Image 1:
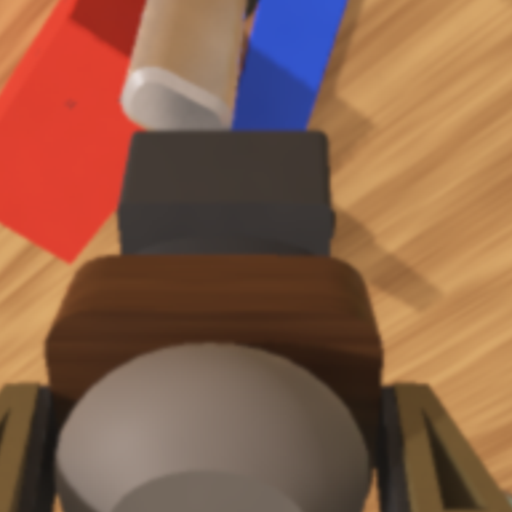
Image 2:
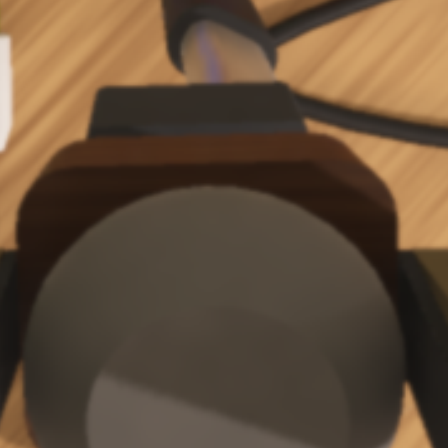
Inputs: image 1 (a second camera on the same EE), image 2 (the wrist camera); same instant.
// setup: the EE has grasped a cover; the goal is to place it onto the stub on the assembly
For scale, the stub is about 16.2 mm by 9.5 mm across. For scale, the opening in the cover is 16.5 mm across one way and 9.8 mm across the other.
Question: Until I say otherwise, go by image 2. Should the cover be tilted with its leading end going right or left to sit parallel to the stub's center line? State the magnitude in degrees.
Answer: Left, 1°
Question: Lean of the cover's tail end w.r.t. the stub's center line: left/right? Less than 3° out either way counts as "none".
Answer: none
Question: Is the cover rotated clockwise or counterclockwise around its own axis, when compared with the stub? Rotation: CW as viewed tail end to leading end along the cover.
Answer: Counterclockwise
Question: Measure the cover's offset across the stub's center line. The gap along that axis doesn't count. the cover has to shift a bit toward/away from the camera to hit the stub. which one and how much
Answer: away, 4.5 mm
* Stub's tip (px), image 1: [176, 115]
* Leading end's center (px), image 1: [230, 194]
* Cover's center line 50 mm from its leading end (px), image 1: [214, 446]
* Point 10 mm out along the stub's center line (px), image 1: [169, 150]
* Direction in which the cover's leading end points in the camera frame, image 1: [0.03, -0.69, 0.72]
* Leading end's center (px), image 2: [194, 153]
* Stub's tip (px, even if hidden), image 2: [248, 133]
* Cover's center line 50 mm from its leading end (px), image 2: [210, 339]
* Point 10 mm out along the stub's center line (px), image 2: [256, 155]
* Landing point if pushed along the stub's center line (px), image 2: [189, 117]
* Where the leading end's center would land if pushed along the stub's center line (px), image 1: [236, 134]
